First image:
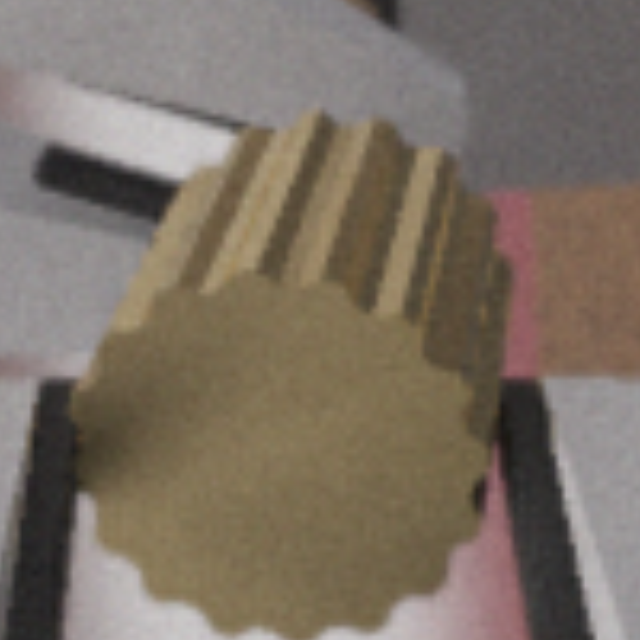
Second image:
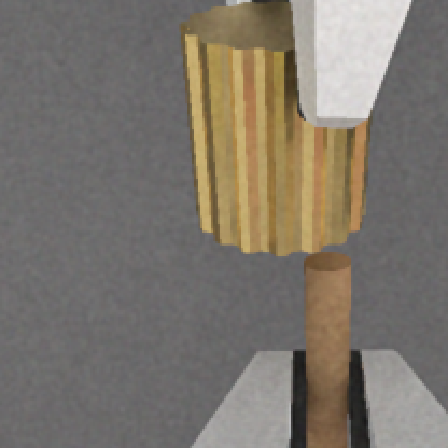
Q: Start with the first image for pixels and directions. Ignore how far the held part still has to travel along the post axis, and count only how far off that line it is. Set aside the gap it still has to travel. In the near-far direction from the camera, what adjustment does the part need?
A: Move it farther from the camera.

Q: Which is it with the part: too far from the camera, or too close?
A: Too close to the camera, 6.0 mm.

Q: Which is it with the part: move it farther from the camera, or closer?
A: Move it farther from the camera, 6.0 mm.

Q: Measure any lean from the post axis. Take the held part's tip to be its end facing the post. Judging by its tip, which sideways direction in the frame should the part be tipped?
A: Left

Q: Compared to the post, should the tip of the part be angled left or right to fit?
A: Left.
